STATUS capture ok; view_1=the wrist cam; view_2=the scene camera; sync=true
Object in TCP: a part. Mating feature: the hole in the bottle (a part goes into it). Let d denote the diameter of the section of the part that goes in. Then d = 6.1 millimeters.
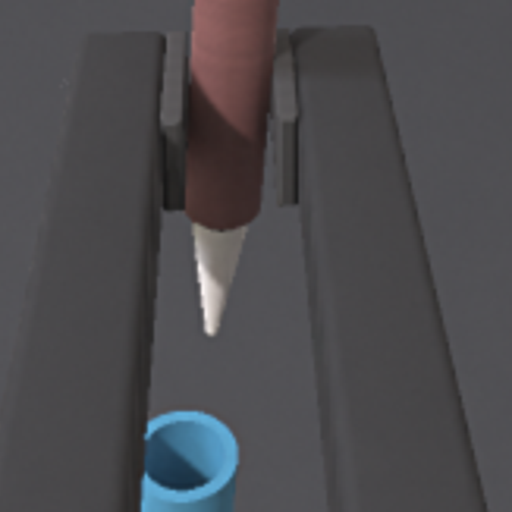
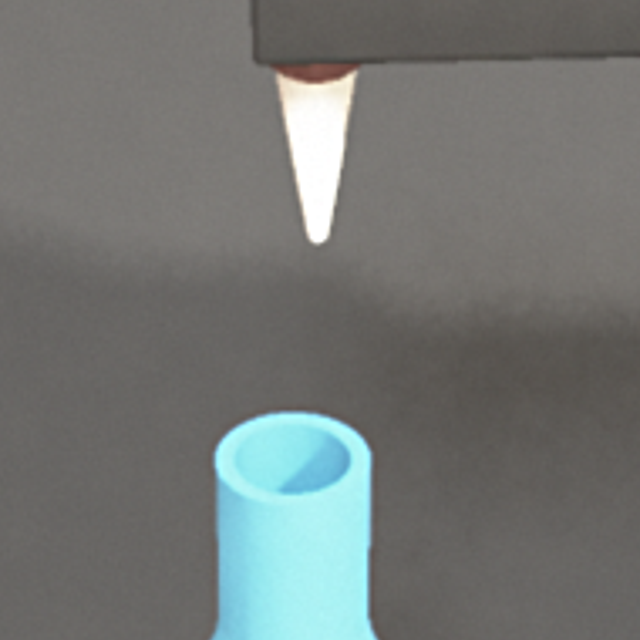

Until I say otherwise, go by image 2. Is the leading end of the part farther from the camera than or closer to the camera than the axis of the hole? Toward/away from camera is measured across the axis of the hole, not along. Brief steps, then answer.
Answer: Image 2: tip at (317, 236), hole at (292, 459)
Image 1: tip at (212, 330), hole at (183, 454)
Let g be the gap along the axis, d the offset away from image 2's camera, and s the offset to the right in image 2
s ≈ 1.9 mm
In image 2 it looks 17.2 mm out along the axis: 0.8 g + 0.6 d = 17.2
In image 1 it looks 2.2 mm across the axis (right is positive): 1.0 d - 0.01 s = 2.2
Solving: g = 19.8 mm, d = 2.2 mm
=> farther

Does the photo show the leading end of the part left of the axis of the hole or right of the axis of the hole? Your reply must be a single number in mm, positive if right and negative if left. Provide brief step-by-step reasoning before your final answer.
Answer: Tip at (317, 236), hole at (292, 459)
Gap along the axis ≈ 19.7 mm
Pushed straight in, it lands at (316, 442)
Its miss has a component of 23.9 px right
Scale that way ≈ 12.45 px/mm
Offset = 23.9 / 12.45 = 1.9 mm
=> 1.9

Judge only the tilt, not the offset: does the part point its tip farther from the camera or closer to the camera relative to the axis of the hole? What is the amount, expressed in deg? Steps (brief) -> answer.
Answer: Tip at (317, 236)
10 mm back along its center line: (316, 123)
If it were straight, that would be at (318, 123)
The difference has a component of 0.4 px farther from the camera
At about 6.91 px/mm, that's 0.4 / 6.91 = 0.1 mm
Its tail end leans asin(0.1 / 10) = 1° that way, so its tip points closer to the camera
=> 1° closer

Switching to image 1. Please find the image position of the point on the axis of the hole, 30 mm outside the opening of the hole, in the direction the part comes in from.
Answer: (196, 238)

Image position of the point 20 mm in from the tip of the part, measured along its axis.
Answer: (224, 171)

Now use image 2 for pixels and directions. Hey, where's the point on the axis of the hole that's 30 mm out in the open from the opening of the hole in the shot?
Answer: (292, 136)

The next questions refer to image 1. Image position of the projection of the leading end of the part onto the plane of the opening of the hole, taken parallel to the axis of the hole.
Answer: (202, 469)
